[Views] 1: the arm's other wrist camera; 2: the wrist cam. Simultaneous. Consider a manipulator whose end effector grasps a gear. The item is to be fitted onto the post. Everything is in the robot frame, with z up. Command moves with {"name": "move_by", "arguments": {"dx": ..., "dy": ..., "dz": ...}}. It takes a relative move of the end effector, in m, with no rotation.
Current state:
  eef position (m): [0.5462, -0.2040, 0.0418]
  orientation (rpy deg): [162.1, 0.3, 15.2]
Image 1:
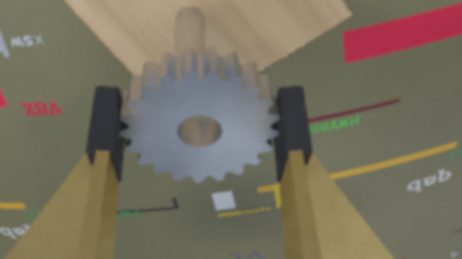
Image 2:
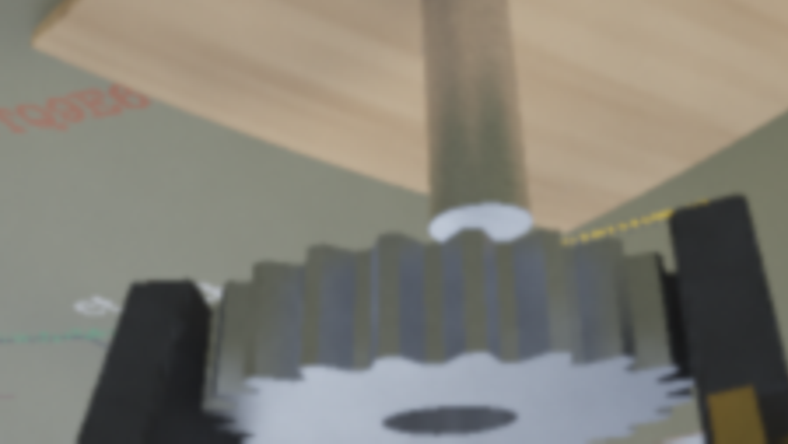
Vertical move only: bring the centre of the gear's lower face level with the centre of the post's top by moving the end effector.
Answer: {"name": "move_by", "arguments": {"dx": 0.0000, "dy": 0.0000, "dz": -0.0099}}

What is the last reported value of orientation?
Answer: [162.1, 0.3, 15.2]
